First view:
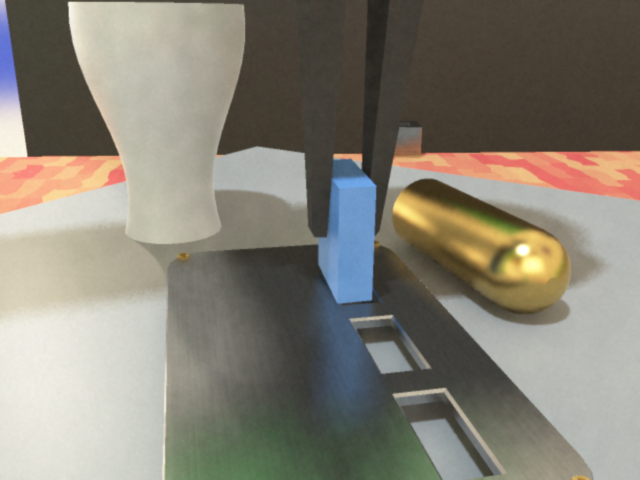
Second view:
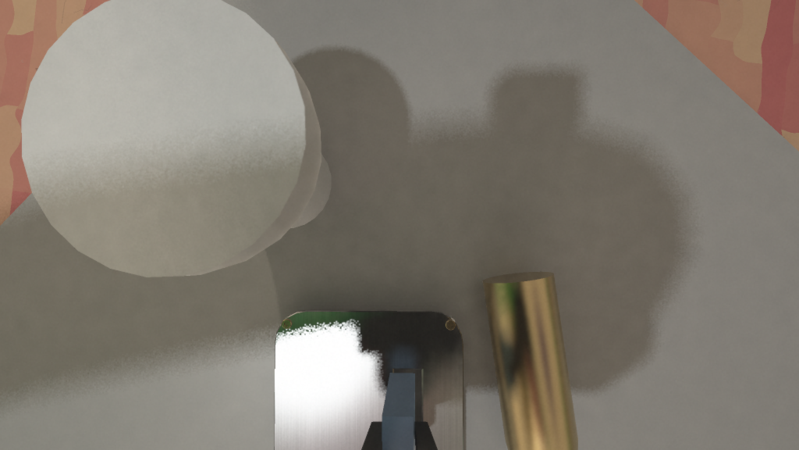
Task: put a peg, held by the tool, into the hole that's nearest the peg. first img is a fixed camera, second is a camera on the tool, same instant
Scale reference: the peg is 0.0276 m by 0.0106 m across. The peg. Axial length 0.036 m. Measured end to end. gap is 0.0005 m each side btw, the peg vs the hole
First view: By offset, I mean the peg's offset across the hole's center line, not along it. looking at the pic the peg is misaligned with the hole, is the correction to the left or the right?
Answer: to the right

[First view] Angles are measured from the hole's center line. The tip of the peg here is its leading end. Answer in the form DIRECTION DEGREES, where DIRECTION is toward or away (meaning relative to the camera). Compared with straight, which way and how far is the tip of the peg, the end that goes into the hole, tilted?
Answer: away 4

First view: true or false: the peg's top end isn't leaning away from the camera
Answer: true

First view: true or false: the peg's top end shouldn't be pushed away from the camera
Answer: false
